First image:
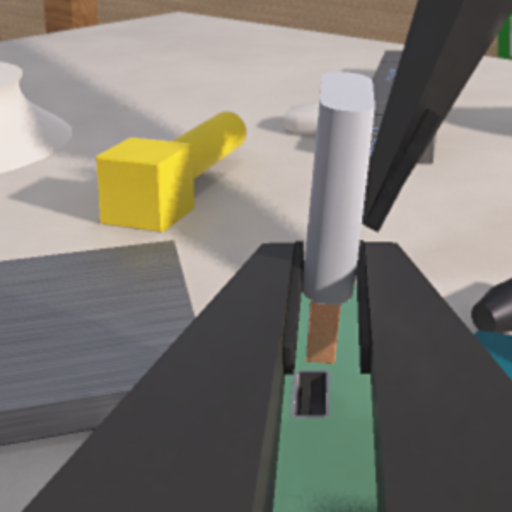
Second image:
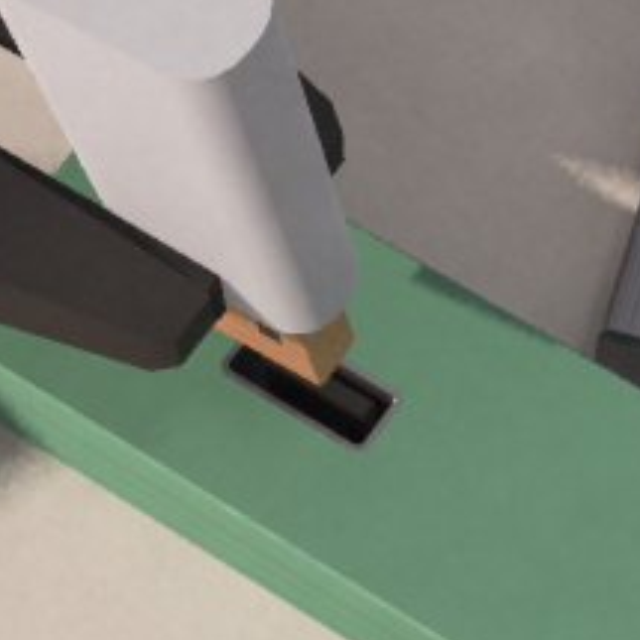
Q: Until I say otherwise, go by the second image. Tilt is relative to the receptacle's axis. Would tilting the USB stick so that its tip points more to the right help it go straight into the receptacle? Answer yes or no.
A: no

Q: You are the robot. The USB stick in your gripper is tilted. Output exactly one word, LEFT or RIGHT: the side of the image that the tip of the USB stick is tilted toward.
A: RIGHT

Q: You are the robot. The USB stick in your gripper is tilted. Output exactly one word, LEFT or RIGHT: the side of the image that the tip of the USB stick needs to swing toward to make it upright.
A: LEFT

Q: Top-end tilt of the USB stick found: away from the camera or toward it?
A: The top end is tilted 2° toward the camera.

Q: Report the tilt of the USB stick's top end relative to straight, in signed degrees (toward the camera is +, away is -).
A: +2°

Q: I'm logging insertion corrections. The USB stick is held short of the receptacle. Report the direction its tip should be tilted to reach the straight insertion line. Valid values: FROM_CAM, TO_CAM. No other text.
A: TO_CAM

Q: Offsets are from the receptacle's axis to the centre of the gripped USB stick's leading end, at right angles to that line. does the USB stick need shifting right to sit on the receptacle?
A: yes

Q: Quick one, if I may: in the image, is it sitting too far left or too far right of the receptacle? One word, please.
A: left

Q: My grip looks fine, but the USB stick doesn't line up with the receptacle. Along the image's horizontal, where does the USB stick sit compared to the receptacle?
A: To the left of it.
